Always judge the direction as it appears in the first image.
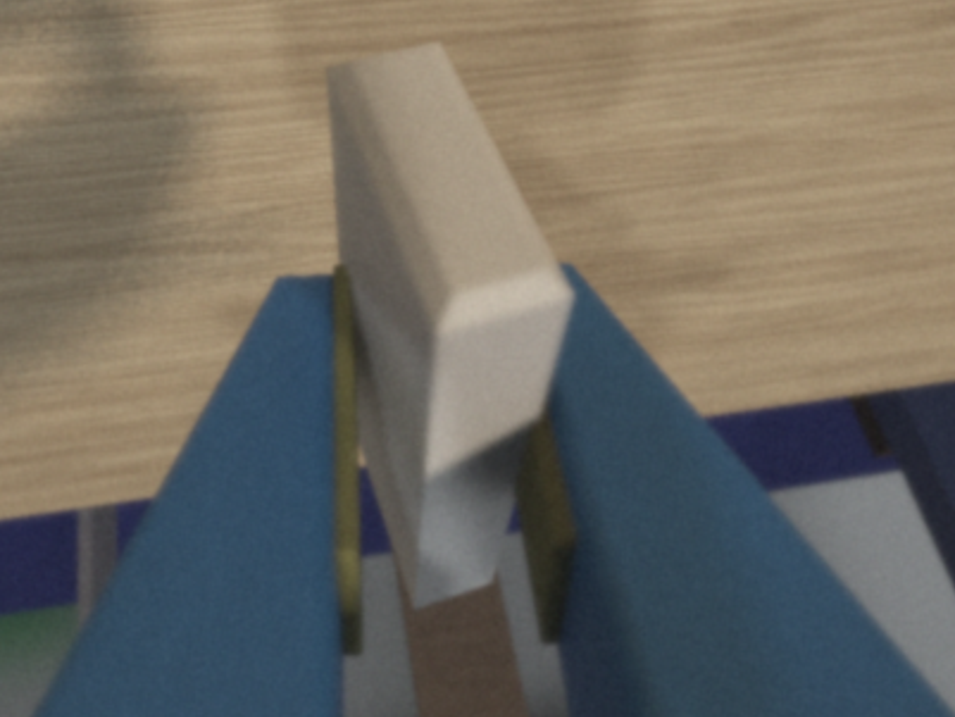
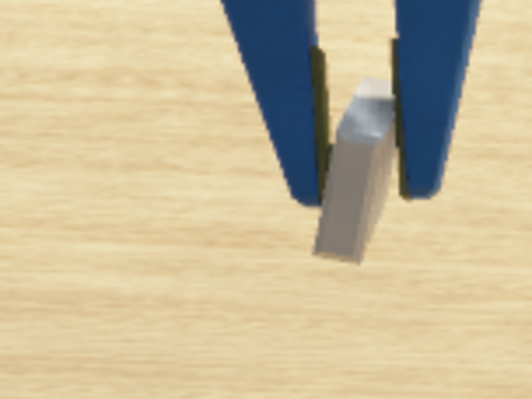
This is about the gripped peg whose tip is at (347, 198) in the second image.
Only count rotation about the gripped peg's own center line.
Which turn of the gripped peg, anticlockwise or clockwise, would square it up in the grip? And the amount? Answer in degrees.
15.6° clockwise

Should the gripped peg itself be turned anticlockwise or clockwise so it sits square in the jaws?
Clockwise
